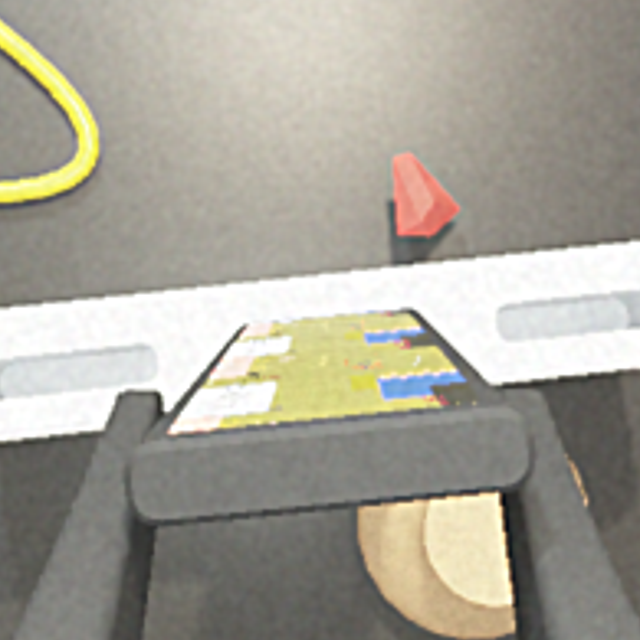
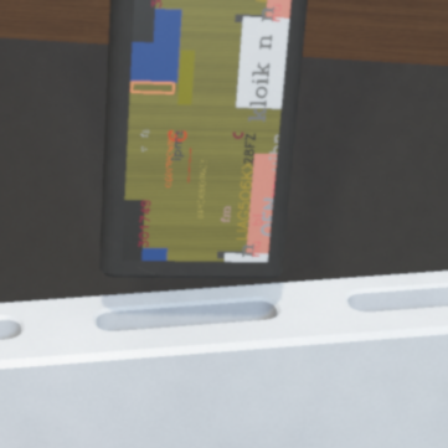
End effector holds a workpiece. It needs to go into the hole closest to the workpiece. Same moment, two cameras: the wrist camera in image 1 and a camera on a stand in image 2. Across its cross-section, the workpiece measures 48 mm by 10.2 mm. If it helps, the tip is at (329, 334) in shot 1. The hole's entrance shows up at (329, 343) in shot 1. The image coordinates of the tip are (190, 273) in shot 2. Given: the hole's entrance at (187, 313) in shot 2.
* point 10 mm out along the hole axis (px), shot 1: (332, 340)
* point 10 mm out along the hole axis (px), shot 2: (187, 280)
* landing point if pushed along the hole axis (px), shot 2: (190, 316)

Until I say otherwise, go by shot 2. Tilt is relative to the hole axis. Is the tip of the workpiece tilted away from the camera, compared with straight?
No

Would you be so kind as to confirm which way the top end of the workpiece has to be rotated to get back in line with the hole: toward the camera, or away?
Toward
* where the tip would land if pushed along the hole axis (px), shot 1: (326, 337)
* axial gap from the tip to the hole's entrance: 13 mm

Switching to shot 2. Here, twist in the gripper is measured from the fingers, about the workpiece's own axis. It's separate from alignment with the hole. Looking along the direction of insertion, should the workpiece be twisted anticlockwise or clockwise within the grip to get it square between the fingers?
clockwise
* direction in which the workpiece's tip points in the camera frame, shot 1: [0.00, -0.04, 1.00]

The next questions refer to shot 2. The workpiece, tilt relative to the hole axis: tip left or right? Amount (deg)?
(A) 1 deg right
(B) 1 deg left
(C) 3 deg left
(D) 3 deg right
C

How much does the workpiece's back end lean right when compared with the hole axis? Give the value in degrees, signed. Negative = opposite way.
3

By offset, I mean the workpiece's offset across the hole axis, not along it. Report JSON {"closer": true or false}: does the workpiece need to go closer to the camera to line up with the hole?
{"closer": false}

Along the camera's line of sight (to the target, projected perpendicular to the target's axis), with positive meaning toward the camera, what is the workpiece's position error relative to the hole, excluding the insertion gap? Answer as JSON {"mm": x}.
{"mm": 1}
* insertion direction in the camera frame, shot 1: [-0.07, 0.13, 0.99]
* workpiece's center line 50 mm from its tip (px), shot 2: (203, 81)
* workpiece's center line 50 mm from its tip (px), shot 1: (329, 362)
